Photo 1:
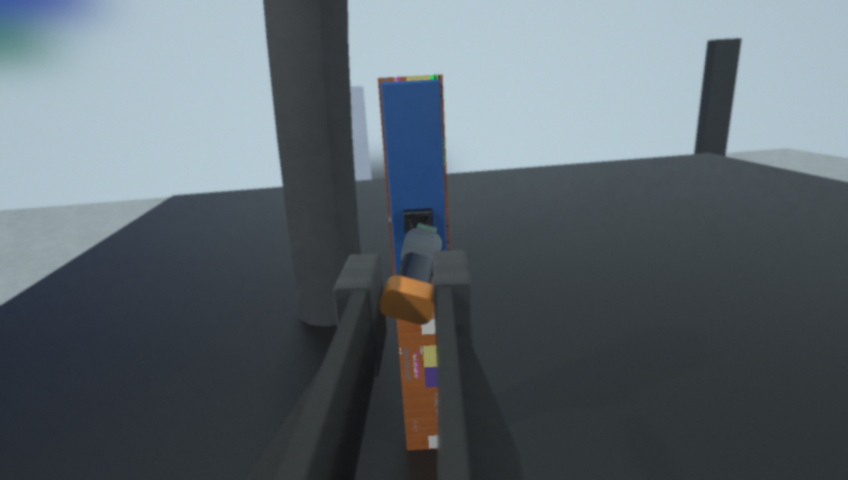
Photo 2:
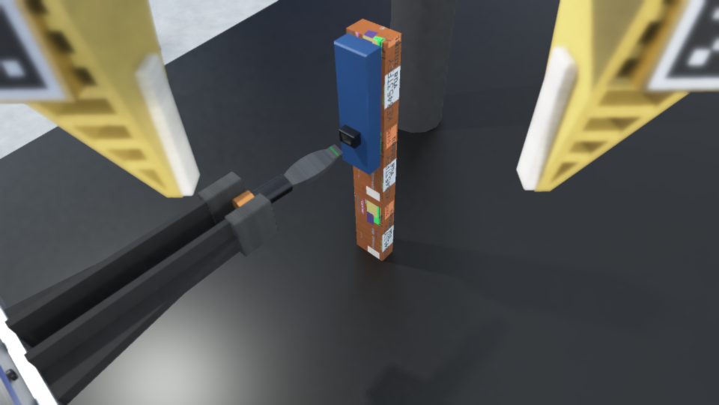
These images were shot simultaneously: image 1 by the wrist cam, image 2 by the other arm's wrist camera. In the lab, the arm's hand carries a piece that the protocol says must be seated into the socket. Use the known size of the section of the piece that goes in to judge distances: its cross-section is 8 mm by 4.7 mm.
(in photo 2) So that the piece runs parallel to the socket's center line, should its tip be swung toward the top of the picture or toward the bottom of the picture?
up
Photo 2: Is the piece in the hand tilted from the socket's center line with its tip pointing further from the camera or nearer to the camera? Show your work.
If it were straight, the piece would be seen about 58° from end-on
It's seen about 62° from end-on
Its back end leans 62 - 58 = 4° further from the camera, so its tip points nearer to the camera
Final answer: nearer
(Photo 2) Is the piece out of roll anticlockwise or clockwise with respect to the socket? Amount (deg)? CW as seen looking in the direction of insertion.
clockwise, 17°
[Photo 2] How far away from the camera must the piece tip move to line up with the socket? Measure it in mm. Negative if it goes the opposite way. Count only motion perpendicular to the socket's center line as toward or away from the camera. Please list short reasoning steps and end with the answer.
Photo 2: tip at x=338, y=150, socket at x=346, y=139
Photo 1: tip at x=426, y=230, socket at x=418, y=222
Let g be the gap along the axis, d the offset away from photo 2's camera, and s the offset downward in photo 2
s ≈ 2.6 mm
In photo 2 it looks 8.1 mm out along the axis: 0.83 g + 0.55 d = 8.1
In photo 1 it looks 3.2 mm across the axis (right is positive): -0.62 d + 0.78 s = 3.2
Solving: g = 11.0 mm, d = -1.9 mm
Final answer: 1.9
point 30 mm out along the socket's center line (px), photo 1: x=419, y=245
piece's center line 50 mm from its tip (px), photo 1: x=414, y=277
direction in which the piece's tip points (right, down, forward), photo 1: [0.08, -0.31, 0.95]
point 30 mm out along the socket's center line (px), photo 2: x=312, y=164
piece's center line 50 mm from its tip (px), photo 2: x=272, y=191
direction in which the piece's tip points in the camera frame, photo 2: [0.73, -0.51, 0.46]
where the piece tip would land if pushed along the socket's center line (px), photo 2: x=350, y=141
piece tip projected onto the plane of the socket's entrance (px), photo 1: x=425, y=222
